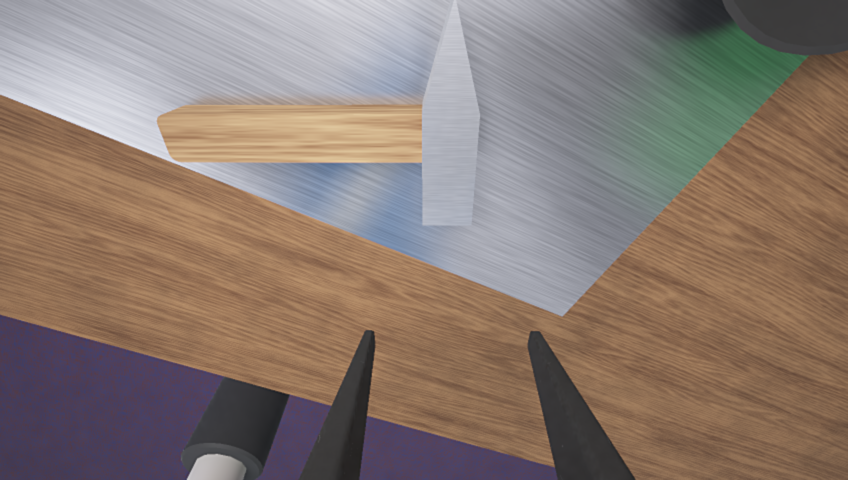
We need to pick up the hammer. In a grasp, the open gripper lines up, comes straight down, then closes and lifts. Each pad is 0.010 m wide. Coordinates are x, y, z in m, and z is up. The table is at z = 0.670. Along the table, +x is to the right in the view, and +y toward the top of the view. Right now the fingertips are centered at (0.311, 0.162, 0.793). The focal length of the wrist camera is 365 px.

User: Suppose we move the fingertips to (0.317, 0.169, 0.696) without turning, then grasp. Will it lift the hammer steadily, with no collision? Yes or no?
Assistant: No

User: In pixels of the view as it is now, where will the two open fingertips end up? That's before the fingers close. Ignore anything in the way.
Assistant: (402, 211) and (503, 211)

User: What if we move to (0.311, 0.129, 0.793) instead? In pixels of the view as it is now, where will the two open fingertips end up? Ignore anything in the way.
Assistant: (380, 387) and (517, 388)

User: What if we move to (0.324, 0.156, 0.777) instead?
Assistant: (408, 319) and (546, 320)

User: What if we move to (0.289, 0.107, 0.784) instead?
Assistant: (342, 397) and (464, 398)

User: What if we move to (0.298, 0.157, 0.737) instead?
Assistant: (364, 265) and (479, 265)
